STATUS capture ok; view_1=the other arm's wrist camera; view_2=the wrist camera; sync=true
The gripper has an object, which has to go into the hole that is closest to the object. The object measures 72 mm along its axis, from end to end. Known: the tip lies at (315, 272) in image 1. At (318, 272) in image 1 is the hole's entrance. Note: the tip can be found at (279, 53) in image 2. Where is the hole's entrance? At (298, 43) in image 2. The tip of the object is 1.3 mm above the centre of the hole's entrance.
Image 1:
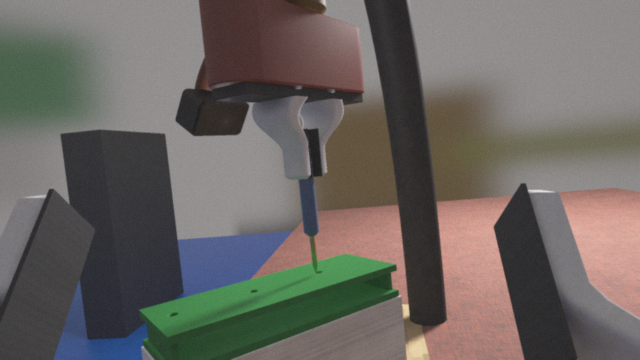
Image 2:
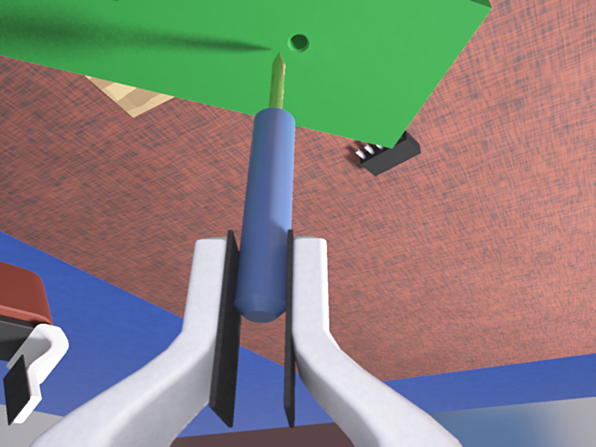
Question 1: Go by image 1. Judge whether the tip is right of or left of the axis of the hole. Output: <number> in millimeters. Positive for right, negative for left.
-2
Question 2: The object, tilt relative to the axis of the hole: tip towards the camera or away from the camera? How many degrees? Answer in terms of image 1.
1 degree away
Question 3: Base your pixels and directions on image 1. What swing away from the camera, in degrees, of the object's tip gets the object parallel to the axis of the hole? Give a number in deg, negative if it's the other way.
-1
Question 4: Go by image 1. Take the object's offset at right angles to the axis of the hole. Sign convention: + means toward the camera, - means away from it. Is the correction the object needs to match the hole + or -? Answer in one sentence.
The correction is -.
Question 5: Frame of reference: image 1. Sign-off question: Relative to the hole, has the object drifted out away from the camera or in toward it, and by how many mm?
In toward the camera, 5 mm
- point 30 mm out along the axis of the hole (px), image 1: (313, 225)
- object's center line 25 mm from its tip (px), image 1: (311, 232)
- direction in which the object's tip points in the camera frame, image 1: [0.10, 0.99, 0.08]
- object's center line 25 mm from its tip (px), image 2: (274, 121)
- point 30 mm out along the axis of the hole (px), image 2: (297, 127)
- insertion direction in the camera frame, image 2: [0.01, -0.83, 0.55]
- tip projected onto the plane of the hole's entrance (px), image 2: (279, 49)
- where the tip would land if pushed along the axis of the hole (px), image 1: (316, 274)
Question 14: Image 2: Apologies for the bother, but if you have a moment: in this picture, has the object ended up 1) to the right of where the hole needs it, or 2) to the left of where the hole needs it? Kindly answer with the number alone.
2
